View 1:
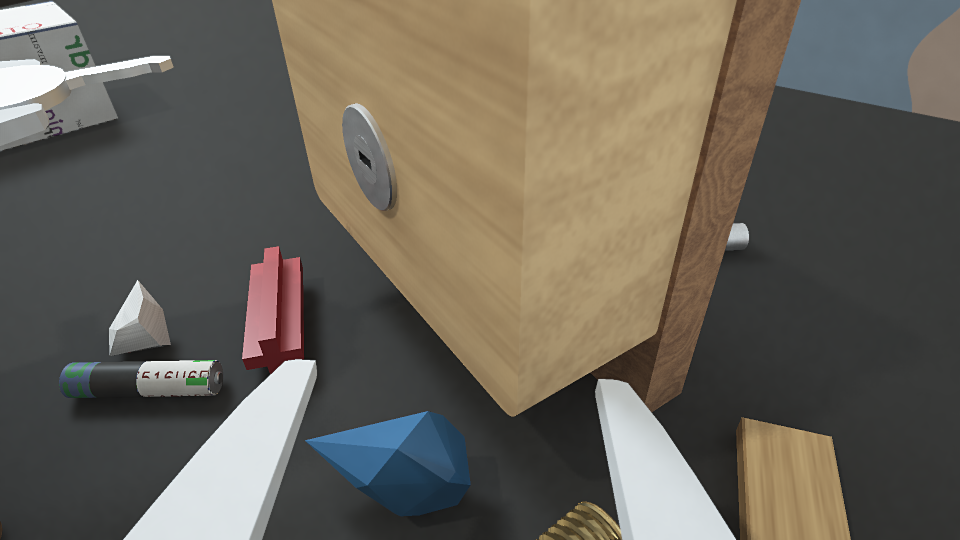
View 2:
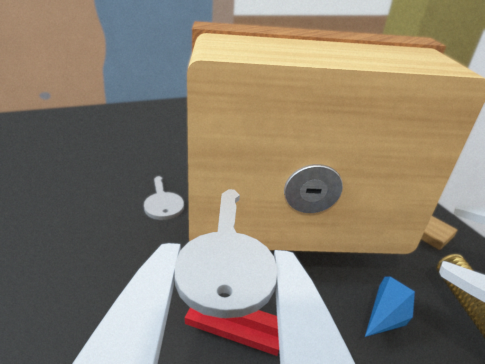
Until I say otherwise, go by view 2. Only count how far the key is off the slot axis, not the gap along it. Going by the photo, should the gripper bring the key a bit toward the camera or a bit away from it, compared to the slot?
A bit away from the camera, 30 mm.
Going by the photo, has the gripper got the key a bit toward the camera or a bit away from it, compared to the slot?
A bit toward the camera, 30 mm.
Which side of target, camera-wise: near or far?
Near.
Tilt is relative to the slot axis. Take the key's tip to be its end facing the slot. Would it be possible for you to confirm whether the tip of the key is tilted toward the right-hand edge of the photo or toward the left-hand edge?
It is tilted toward the right-hand edge.
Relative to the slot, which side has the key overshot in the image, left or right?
Left
